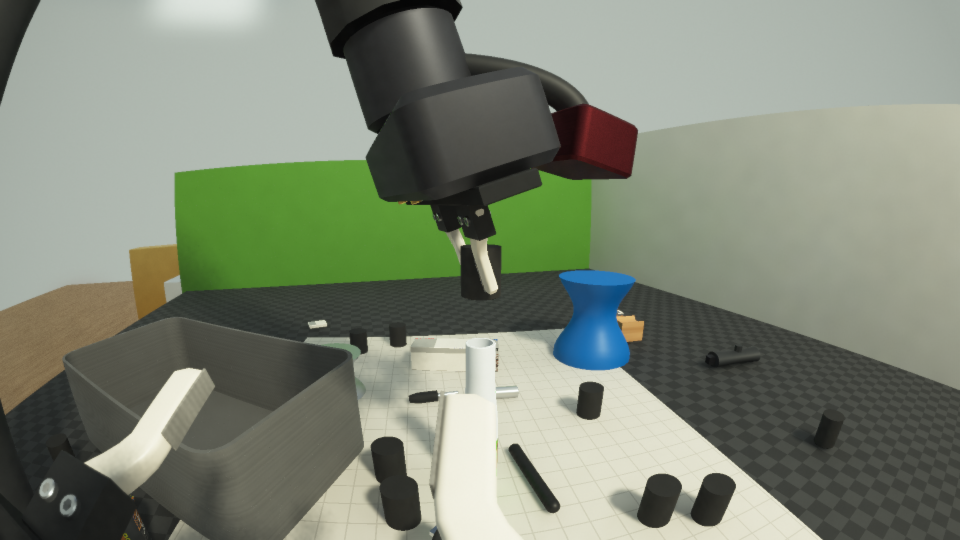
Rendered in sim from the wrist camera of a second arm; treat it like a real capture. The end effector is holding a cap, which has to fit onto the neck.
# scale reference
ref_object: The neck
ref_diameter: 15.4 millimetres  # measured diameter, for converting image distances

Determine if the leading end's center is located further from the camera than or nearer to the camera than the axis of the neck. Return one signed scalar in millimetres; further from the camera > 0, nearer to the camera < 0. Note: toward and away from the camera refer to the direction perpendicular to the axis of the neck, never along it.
0.0
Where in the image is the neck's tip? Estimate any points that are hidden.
(480, 342)
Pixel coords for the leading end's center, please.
(480, 295)
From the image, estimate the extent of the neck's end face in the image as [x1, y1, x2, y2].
[465, 337, 495, 348]
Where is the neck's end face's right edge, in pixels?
(495, 342)
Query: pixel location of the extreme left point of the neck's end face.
(465, 342)
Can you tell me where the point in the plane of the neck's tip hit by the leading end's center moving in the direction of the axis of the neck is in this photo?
(480, 342)
